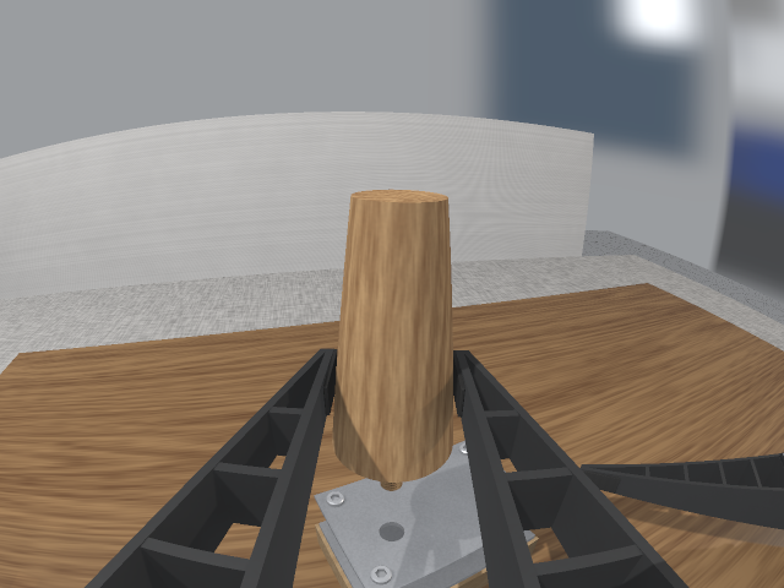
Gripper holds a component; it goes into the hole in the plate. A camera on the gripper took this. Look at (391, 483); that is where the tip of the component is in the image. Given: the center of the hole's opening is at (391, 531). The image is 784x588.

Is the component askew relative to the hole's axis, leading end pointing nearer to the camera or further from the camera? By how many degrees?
0.6° further
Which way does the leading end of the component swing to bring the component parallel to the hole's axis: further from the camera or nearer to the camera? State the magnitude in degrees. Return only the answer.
0.6° nearer
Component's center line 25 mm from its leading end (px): (393, 408)
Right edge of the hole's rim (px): (404, 531)
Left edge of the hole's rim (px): (379, 531)
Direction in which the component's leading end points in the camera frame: [-0.02, 0.93, 0.38]
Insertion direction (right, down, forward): [-0.01, 0.93, 0.37]
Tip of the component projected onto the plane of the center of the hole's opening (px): (390, 534)
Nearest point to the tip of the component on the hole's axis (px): (393, 479)
